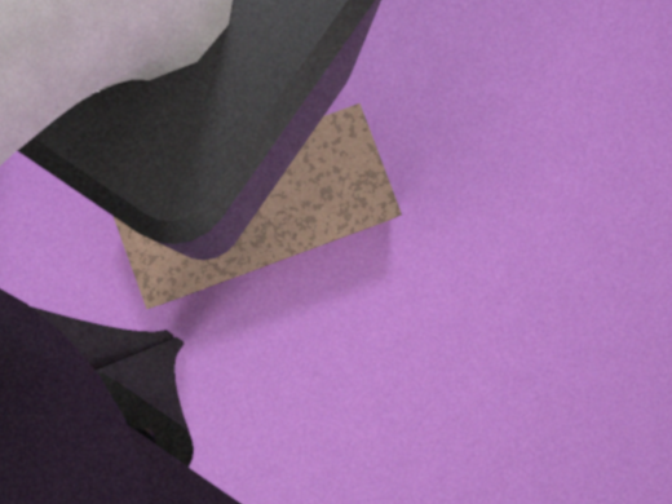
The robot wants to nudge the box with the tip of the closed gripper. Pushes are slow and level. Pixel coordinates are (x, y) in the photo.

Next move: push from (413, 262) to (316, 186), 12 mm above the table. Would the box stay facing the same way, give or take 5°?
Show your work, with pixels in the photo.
In the photo, it goes mostly left.
The center of mass is at (256, 208).
The push's line passes above the center of mass.
Pushing left, above the center of mass, turns it counterclockwise.
Answer: No.
